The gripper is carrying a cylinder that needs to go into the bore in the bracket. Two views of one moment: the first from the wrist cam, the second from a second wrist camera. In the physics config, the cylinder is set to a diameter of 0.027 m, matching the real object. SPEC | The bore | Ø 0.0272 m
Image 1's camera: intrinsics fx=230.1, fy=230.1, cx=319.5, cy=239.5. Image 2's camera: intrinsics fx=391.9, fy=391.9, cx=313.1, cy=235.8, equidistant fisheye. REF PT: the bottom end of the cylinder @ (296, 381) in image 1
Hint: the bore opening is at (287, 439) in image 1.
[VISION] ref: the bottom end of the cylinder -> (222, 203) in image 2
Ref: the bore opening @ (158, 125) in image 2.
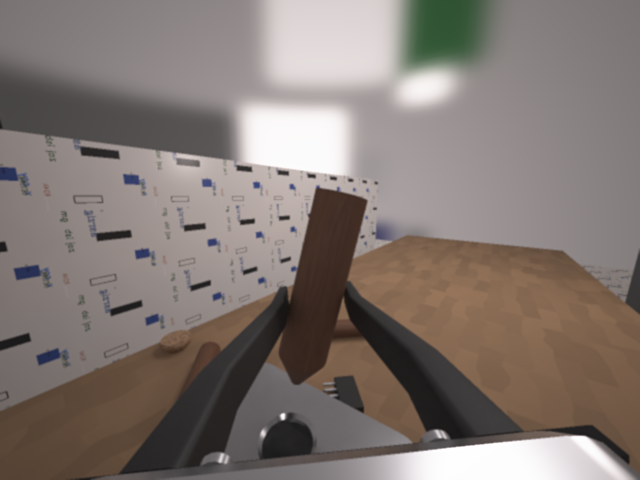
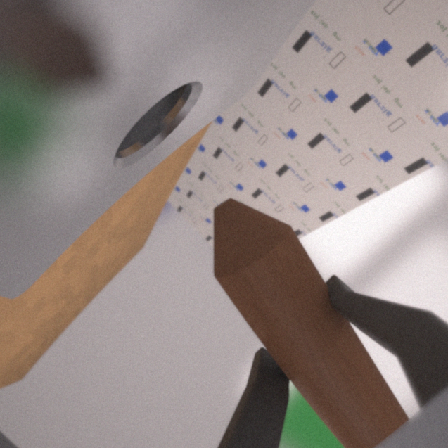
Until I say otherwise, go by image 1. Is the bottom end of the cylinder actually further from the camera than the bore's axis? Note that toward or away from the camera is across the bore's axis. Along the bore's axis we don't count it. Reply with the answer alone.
Yes
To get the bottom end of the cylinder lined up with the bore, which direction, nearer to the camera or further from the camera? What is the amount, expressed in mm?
10.1 mm nearer
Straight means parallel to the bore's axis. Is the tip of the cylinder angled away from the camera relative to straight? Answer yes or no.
no
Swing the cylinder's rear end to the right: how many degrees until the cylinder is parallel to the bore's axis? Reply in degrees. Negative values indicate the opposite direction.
-14
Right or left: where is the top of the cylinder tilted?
right
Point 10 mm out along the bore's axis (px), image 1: (287, 424)
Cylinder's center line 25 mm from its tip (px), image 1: (306, 340)
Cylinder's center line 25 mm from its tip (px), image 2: (267, 274)
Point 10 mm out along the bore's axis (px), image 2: (183, 152)
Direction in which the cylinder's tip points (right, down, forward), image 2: [-0.49, -0.83, -0.28]
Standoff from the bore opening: 26.3 mm
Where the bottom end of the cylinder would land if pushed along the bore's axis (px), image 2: (160, 138)
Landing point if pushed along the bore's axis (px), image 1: (297, 420)
